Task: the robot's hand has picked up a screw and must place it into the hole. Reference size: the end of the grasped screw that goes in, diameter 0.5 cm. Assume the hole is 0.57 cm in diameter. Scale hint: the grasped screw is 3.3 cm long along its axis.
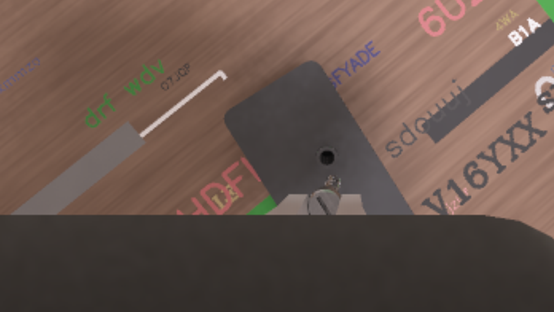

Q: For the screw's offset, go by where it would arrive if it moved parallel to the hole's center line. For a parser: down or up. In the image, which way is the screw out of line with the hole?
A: down
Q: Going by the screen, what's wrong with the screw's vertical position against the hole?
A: It's low
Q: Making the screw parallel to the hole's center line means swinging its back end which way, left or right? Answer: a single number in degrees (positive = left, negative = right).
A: -5
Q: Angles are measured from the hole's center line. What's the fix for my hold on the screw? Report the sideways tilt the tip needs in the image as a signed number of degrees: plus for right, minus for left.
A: -5°
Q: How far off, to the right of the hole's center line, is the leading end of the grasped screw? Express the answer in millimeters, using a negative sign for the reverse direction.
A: 2.0
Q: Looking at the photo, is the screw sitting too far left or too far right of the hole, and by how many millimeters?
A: Too far right, 2.0 mm
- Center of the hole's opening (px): x=327, y=157
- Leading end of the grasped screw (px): x=333, y=182
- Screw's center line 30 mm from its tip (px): x=325, y=204
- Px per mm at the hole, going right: 2.6
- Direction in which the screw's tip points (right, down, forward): [0.00, 0.00, 1.00]
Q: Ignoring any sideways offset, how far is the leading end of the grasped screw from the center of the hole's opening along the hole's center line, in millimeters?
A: Unclear from nearly end-on: roughly 22 to 45 mm. A side view would settle it.
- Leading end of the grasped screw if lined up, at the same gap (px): x=327, y=171
